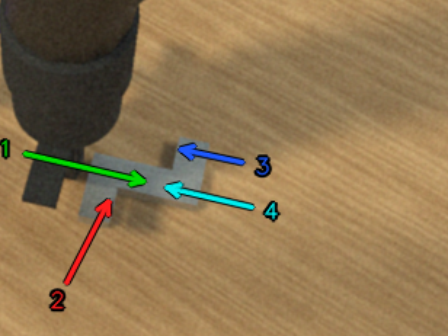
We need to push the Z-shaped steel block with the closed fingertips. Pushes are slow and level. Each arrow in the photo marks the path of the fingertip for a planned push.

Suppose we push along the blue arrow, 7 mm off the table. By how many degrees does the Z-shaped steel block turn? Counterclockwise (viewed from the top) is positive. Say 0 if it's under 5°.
17

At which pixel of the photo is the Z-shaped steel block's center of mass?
(144, 182)

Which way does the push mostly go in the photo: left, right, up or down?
left

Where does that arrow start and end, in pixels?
From (242, 162) to (181, 149)
